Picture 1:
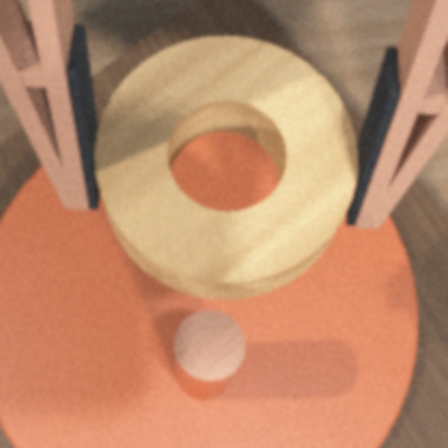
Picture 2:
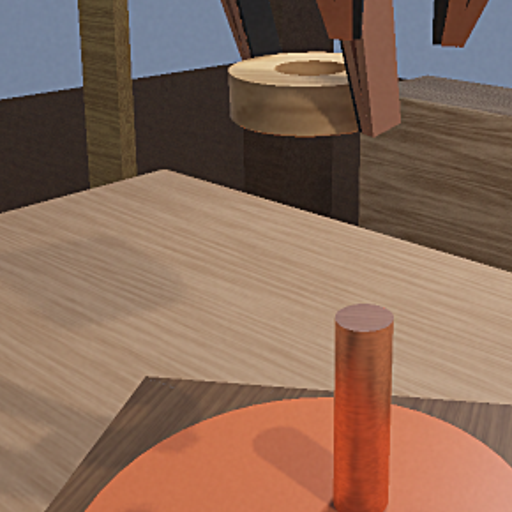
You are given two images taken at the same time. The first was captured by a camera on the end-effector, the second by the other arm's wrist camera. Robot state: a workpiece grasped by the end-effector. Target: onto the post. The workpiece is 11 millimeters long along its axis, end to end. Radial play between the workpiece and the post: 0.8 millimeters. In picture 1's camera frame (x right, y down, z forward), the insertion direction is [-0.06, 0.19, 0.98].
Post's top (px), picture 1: (209, 345)
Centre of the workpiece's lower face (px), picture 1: (224, 182)
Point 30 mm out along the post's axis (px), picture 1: (215, 323)
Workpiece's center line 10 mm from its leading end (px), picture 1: (227, 158)
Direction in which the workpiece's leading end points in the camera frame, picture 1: [-0.05, 0.23, 0.97]
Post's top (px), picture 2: (364, 317)
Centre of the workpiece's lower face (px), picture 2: (312, 113)
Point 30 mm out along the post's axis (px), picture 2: (366, 213)
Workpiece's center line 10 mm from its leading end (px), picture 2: (311, 73)
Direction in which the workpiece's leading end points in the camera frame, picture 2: [-0.01, 0.96, 0.27]
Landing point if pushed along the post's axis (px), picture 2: (312, 338)
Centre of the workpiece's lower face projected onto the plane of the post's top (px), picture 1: (211, 268)
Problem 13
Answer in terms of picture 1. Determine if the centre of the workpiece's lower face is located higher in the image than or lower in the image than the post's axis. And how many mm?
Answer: Higher, 17.8 mm
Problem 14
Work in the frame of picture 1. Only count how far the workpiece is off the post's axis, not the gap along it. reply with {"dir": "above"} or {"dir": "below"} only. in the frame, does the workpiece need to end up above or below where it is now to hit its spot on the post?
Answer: {"dir": "below"}
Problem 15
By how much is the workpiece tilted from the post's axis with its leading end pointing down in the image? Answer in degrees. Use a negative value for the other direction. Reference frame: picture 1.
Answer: 2
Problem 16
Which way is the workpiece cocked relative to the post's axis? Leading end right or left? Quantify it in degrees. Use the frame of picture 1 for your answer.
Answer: Right, 1 deg
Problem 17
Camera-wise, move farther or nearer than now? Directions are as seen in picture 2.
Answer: Farther
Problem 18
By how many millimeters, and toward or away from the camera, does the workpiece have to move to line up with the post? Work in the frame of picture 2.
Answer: 11.3 mm away from the camera.
